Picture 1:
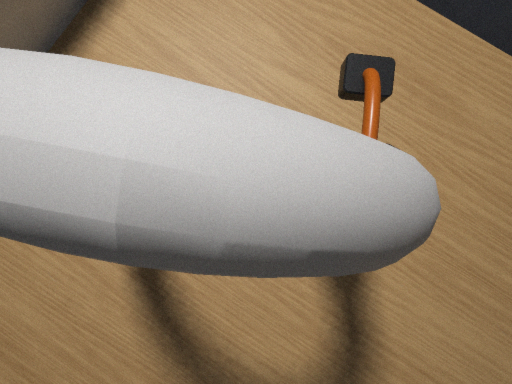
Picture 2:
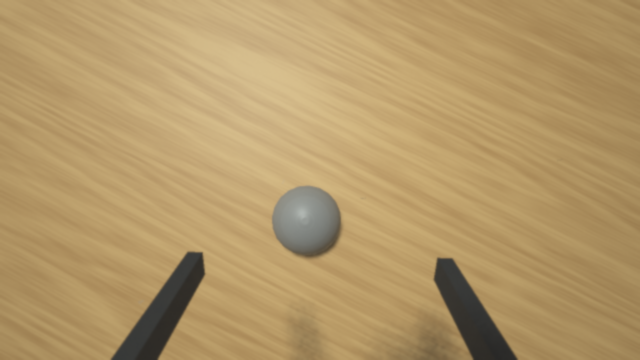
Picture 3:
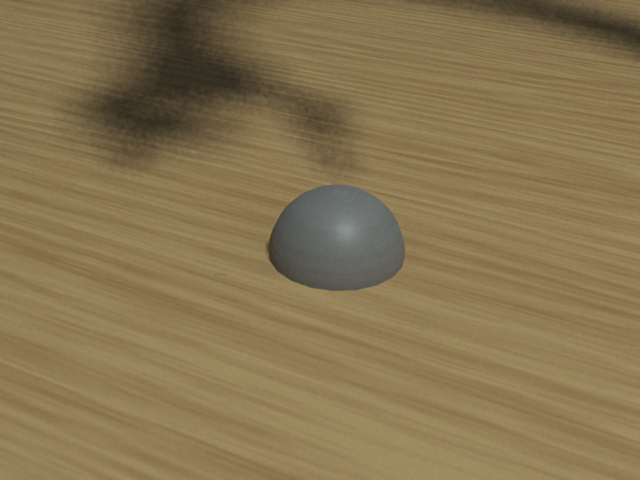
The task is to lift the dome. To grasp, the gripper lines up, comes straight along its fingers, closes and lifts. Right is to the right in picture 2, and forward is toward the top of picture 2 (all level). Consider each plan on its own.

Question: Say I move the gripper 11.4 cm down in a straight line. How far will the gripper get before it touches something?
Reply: All the way

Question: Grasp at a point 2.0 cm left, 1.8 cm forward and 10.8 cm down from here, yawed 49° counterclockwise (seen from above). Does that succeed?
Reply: No.

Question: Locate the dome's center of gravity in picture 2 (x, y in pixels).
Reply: [306, 220]

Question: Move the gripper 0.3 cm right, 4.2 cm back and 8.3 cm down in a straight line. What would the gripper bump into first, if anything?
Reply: Nothing

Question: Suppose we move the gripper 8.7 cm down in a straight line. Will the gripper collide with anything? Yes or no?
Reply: No
